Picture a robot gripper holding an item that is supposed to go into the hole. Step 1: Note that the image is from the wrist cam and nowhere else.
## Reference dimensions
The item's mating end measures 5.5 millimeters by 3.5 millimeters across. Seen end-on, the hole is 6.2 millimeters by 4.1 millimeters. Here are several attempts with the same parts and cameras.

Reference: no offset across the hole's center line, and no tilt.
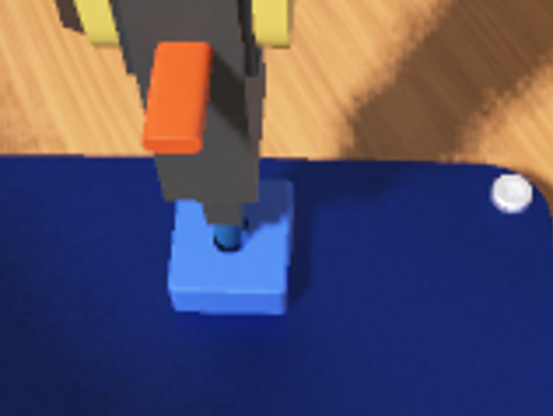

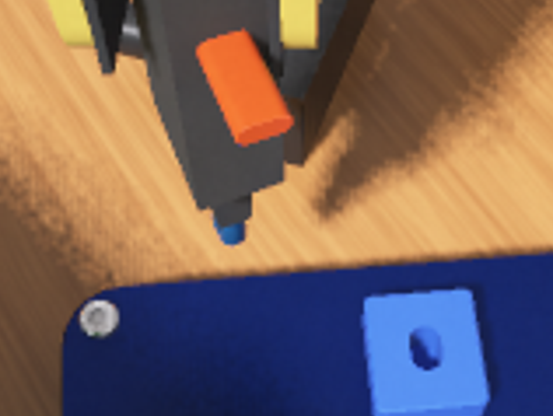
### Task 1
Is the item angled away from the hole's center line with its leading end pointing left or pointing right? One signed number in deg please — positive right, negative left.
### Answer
+0.5
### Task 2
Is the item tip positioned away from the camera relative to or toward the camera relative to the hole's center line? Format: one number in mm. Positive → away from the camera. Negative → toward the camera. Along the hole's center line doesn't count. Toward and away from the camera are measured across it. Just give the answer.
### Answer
+10
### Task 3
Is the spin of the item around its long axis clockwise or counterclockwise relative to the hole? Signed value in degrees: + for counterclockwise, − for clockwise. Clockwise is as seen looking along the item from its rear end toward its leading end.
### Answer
+17.4
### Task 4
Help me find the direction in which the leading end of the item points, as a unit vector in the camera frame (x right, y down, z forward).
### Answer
[-0.03, 0.49, 0.87]
